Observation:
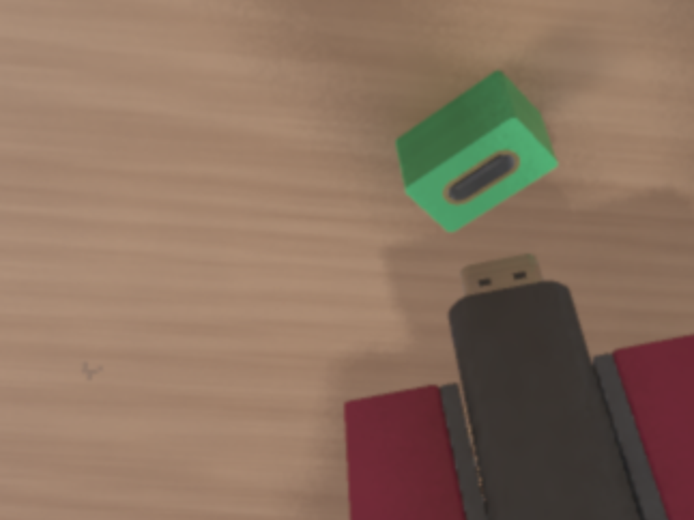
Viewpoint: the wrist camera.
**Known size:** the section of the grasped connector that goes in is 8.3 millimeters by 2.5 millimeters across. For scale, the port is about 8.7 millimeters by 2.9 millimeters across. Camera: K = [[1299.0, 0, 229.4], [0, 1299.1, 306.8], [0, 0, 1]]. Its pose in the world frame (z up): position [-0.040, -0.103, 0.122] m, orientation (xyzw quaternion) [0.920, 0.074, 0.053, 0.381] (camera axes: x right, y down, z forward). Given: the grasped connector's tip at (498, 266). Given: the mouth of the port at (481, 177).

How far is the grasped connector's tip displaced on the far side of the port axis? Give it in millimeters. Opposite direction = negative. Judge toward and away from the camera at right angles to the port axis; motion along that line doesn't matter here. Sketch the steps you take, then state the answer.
Leading end at (498, 266), port at (481, 177)
Gap along the axis ≈ 14.3 mm
Pushed straight in, it lands at (474, 180)
Its miss has a component of 0.9 px further from the camera
Scale that way ≈ 6.55 px/mm
Offset = 0.9 / 6.55 = 0.1 mm
=> 0.1

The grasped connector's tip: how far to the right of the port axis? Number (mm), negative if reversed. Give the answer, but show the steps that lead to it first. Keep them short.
Leading end at (498, 266), port at (481, 177)
Gap along the axis ≈ 14.3 mm
Pushed straight in, it lands at (474, 180)
Its miss has a component of 6.7 px to the left
Scale that way ≈ 8.93 px/mm
Offset = 6.7 / 8.93 = 0.8 mm
=> -0.8

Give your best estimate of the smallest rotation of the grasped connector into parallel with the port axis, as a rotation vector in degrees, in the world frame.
[1, 2, 0]

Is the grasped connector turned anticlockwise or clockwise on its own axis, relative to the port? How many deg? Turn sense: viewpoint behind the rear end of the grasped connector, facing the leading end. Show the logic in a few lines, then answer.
Across its leading end, its midline runs from (460, 273) to (536, 258)
Matched to the port, that would run from (466, 285) to (530, 246)
So it's rolled about 28° clockwise
=> 28° clockwise

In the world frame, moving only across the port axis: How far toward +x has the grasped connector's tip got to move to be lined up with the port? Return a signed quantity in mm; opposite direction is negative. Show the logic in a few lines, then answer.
Move to the right ≈ 0.7 mm, along [0.87, 0.49, 0.00]
Move further from the camera ≈ -0.1 mm, along [0.49, -0.87, 0.00]
x: 0.7 × 0.87 + -0.1 × 0.49 = 0.6 mm
=> 0.6

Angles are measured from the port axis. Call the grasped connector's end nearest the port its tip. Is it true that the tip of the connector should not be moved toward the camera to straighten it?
No

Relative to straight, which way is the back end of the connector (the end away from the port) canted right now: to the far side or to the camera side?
Camera side

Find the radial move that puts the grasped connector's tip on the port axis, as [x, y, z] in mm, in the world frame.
[0.6, 0.5, 0.0]
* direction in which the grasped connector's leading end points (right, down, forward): [-0.02, -0.69, 0.72]
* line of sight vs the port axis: 41°
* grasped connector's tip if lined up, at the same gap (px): (504, 263)
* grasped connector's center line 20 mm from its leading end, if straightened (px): (537, 409)
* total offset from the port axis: 0.8 mm
